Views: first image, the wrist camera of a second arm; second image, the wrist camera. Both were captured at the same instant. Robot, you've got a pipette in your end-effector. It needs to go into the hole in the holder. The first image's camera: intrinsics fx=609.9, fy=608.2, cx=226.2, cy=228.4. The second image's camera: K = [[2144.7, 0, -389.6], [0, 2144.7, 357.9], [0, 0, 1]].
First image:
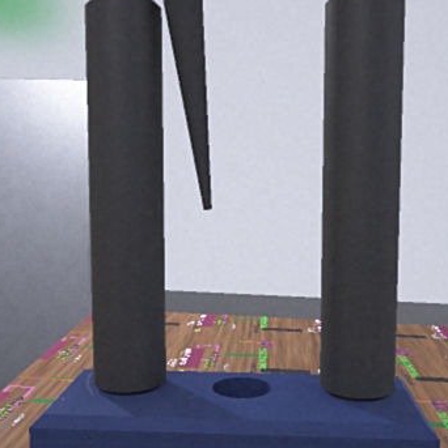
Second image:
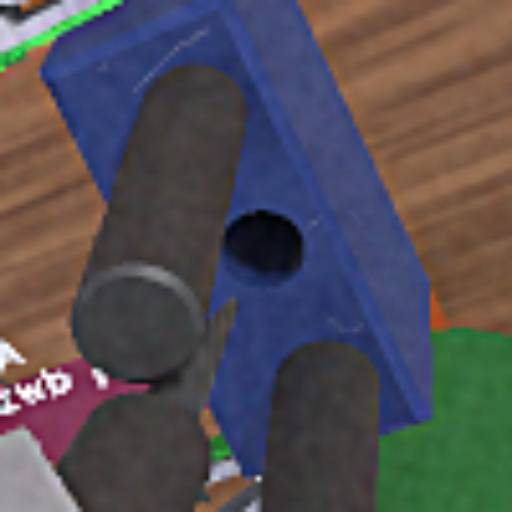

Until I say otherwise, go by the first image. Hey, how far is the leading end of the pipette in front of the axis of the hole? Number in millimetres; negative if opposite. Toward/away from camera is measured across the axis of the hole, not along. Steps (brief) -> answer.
The first image: tip at (207, 209), hole at (241, 387)
The second image: tip at (232, 304), hole at (261, 249)
Let g be the gap along the axis, d the offset away from the first image's camera, and s the offset to the right in the first image
s ≈ -6.4 mm
In the first image it looks 32.4 mm out along the axis: 0.94 g + 0.35 d + 0.01 s = 32.4
In the second image it looks -2.4 mm across the axis (right is positive): 0.81 d + 0.59 s = -2.4
Solving: g = 33.9 mm, d = 1.7 mm
Final answer: -1.7

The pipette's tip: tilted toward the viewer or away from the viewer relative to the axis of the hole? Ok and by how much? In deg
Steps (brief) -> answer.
If it were straight, the pipette would be seen about 86° from end-on
It's seen about 82° from end-on
Its rear end leans 86 - 82 = 4° toward the viewer, so its tip points away from the viewer
Final answer: away, 4 deg

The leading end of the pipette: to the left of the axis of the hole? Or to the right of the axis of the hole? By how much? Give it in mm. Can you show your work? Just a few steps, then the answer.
Tip at (207, 209), hole at (241, 387)
Gap along the axis ≈ 34.0 mm
Pushed straight in, it lands at (208, 384)
Its miss has a component of 33.4 px to the left
Scale that way ≈ 5.2 px/mm
Offset = 33.4 / 5.2 = 6.4 mm
Final answer: left, 6.4 mm
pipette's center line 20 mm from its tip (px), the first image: (195, 101)
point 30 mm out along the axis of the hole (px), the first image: (242, 231)
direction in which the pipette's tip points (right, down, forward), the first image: [0.11, 0.98, 0.18]
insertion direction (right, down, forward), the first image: [0.00, 0.99, 0.10]
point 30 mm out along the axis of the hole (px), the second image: (247, 339)
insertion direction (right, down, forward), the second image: [0.32, -0.42, 0.85]
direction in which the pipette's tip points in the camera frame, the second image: [0.44, -0.35, 0.83]
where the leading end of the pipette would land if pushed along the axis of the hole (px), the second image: (250, 205)
